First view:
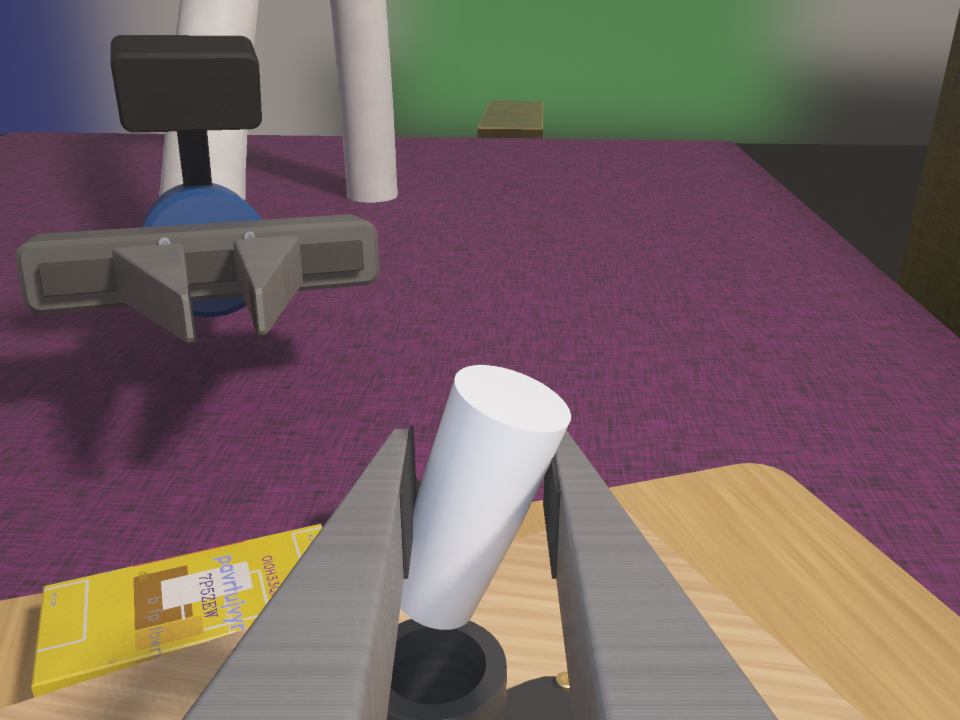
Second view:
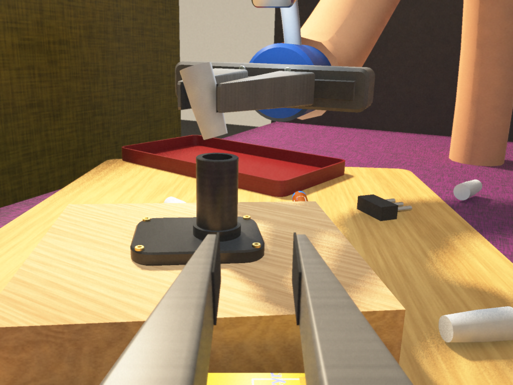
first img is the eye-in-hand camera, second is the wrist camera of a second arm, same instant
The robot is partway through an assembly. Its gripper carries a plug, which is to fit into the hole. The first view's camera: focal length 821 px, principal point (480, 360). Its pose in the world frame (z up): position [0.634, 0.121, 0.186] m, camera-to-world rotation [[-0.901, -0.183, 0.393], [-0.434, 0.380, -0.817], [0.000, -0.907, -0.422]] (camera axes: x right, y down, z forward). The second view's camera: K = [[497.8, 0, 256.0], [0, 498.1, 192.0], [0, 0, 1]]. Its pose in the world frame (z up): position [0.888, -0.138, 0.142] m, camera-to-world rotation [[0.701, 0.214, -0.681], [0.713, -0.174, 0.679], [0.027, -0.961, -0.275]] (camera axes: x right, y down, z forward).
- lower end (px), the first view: (434, 597)
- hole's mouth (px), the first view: (434, 663)
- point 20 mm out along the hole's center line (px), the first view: (431, 564)
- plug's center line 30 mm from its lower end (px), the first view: (495, 442)
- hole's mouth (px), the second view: (217, 156)
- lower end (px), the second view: (215, 136)
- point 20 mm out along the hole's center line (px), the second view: (217, 120)
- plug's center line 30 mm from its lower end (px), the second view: (199, 81)
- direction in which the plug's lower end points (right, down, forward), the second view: [0.27, 0.95, 0.16]
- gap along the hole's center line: 12 mm
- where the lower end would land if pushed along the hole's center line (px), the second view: (215, 157)
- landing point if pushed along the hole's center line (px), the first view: (435, 652)
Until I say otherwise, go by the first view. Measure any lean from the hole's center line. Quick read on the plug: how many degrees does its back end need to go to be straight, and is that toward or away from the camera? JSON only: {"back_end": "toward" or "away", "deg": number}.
{"back_end": "away", "deg": 2}
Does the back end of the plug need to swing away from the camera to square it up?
Yes
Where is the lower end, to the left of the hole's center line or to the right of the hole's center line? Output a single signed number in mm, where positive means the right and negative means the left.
0
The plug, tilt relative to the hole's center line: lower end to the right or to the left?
left
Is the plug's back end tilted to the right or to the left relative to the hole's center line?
right
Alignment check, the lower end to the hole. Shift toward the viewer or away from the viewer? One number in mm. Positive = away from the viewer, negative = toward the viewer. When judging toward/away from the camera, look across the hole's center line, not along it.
-2
